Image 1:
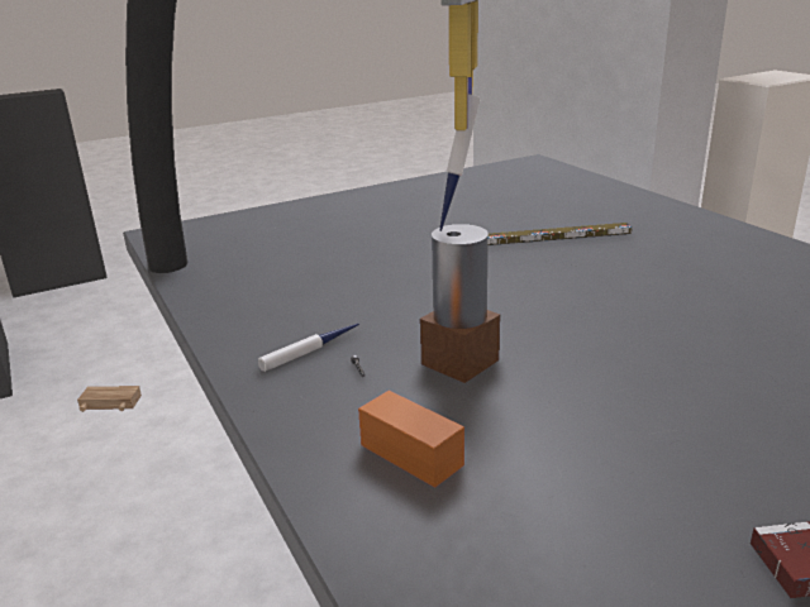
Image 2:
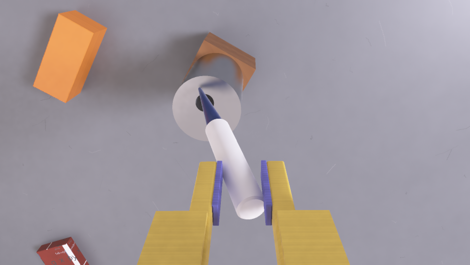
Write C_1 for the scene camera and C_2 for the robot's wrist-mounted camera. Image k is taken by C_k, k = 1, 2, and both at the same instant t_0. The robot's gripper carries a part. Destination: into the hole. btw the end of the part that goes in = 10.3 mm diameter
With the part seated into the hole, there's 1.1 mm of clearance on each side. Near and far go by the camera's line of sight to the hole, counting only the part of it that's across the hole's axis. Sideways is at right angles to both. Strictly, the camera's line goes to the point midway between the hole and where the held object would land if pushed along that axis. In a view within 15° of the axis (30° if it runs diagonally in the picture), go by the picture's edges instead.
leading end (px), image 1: (440, 231)
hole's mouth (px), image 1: (453, 234)
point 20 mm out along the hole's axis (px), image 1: (453, 210)
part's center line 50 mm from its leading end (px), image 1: (454, 170)
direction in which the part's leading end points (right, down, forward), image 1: [-0.22, 0.96, 0.18]
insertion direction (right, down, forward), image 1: [0.04, 0.90, 0.43]
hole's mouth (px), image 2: (204, 102)
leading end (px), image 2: (199, 88)
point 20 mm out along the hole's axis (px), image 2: (201, 113)
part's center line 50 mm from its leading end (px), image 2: (217, 130)
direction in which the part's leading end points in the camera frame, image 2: [-0.27, -0.55, 0.79]
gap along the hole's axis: 0.003 m
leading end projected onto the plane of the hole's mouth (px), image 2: (200, 87)
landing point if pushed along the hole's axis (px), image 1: (440, 234)
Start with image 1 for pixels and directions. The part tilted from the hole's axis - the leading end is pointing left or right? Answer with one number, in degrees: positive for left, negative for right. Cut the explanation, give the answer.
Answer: 14
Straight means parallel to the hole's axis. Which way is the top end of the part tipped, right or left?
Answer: It's tipped right.
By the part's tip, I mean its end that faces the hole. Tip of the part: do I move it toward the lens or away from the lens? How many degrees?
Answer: Away from the lens, 16°
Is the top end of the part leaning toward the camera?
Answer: No
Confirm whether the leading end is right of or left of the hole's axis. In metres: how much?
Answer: left, 0.011 m
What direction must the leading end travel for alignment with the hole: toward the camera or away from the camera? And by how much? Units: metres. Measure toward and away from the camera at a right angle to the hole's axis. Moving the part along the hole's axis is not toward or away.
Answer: away, 0.001 m
